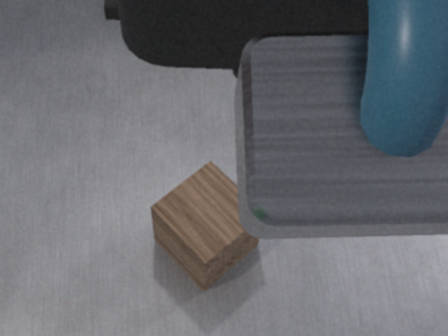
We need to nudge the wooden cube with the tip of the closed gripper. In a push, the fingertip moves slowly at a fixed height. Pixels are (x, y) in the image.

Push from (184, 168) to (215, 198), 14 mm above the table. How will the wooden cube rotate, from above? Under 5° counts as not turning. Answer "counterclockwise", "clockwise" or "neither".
clockwise
